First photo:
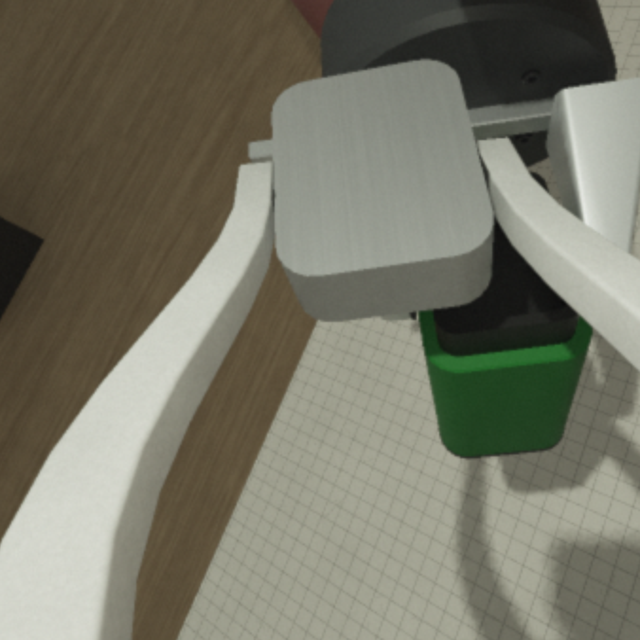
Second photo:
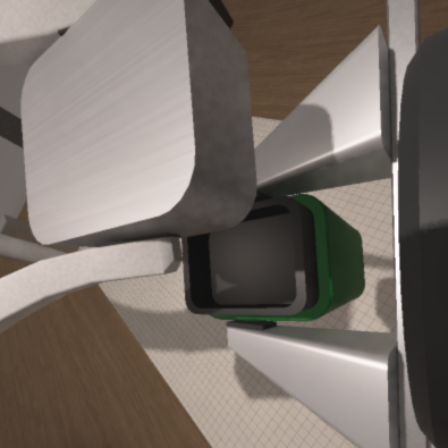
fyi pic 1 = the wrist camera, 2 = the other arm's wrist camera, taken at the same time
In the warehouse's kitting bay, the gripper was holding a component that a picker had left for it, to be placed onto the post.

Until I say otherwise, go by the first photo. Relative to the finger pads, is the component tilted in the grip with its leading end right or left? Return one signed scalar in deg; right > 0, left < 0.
6
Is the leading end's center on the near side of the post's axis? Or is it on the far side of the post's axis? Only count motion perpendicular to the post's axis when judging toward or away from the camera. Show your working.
The first photo: leading end at (382, 213), post at (492, 247)
The second photo: leading end at (162, 159), post at (235, 261)
Let g be the gap along the axis, d the offset away from the first photo's camera, and s the offset to the right in the first photo
s ≈ -23.5 mm
In the first photo it looks 6.8 mm out along the axis: 0.52 g + 0.85 d + 0.11 s = 6.8
In the second photo it looks 18.7 mm out along the axis: 0.52 g - 0.85 d - 0.07 s = 18.7
Solving: g = 25.4 mm, d = -4.5 mm
Answer: near side
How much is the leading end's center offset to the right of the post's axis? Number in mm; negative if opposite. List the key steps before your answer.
Leading end at (382, 213), post at (492, 247)
Gap along the axis ≈ 25.7 mm
Pushed straight on, it lands at (396, 272)
Its miss has a component of 98.4 px left
Scale that way ≈ 4.18 px/mm
Offset = 98.4 / 4.18 = 23.5 mm
Answer: -23.5
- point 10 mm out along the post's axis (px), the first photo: (492, 224)
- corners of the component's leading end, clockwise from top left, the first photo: (290, 144), (454, 115), (498, 300), (299, 328)
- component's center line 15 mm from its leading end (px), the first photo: (374, 170)
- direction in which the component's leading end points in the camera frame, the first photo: [0.20, 0.55, 0.81]
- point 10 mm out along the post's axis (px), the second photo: (216, 259)
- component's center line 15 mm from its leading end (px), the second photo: (105, 134)
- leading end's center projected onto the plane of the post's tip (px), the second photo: (222, 186)
